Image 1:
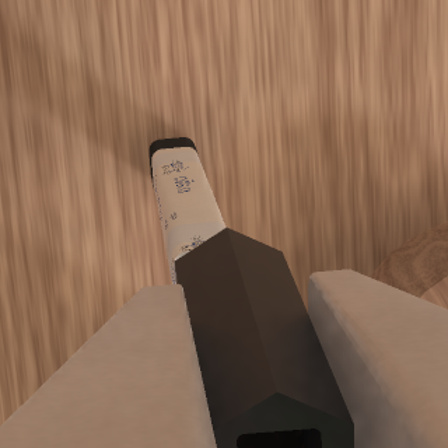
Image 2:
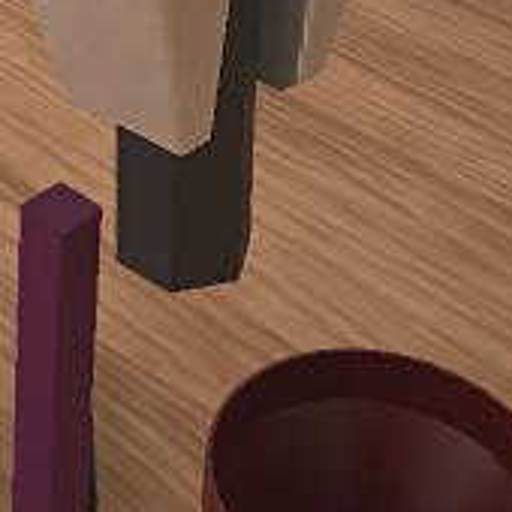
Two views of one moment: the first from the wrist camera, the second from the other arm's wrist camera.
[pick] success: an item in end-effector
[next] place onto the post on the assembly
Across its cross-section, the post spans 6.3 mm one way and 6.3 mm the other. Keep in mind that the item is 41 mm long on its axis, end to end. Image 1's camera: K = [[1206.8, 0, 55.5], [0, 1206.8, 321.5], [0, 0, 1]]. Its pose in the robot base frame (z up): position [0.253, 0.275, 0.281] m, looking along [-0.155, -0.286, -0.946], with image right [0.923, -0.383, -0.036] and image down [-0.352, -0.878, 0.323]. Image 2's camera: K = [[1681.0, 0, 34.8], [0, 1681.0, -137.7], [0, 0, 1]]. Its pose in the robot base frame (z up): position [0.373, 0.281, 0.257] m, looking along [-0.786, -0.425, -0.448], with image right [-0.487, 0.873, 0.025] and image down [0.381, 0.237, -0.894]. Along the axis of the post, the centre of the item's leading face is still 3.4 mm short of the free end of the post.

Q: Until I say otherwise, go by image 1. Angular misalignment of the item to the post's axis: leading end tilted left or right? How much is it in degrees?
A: right, 1 degree

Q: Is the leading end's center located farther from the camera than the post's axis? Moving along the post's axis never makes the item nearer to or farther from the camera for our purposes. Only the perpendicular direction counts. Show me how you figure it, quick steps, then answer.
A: Image 1: leading end at (229, 284), post at (241, 402)
Image 2: leading end at (183, 252), post at (60, 207)
Let g be the gap along the axis, d the offset away from image 1's camera, and s the offset to the right in image 1
s ≈ 2.7 mm
In image 1 it looks -13.1 mm out along the axis: 0.4 g + 0.92 d - 0.02 s = -13.1
In image 2 it looks -3.8 mm out along the axis: 0.79 g + 0.32 d - 0.53 s = -3.8
Solving: g = 3.3 mm, d = -15.6 mm
So: no

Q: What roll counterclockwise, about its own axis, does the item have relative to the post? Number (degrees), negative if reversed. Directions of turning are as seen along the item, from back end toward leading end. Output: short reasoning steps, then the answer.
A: Across its leading end, its midline runs from (176, 288) to (283, 279)
Matched to the post, that would run from (176, 288) to (283, 279)
So it's rolled about 0°
So: 0

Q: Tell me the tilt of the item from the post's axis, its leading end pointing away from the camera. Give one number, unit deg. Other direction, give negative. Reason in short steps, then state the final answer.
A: If it were straight, the item would be seen about 18° from end-on
It's seen about 22° from end-on
Its back end leans 22 - 18 = 4° farther from the camera, so its leading end points closer to the camera
So: -4
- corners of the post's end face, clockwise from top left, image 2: (17, 206), (61, 180), (104, 208), (60, 235)
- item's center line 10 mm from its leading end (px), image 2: (185, 165)
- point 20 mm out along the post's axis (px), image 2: (67, 44)
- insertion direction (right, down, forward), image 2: [-0.02, 0.89, 0.45]
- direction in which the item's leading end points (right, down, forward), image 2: [0.02, 0.92, 0.40]
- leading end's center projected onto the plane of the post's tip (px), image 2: (181, 279)
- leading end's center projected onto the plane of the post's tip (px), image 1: (226, 275)

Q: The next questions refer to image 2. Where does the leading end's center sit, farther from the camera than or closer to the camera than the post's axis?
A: closer

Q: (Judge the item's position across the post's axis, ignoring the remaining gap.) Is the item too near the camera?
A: Yes
